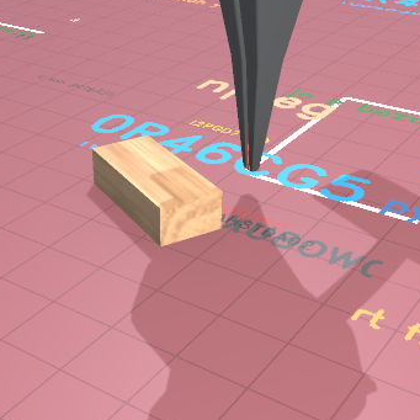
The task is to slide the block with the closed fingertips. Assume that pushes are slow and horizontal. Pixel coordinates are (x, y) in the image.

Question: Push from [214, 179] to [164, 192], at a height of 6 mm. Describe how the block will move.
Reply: It slides along with almost no turn.
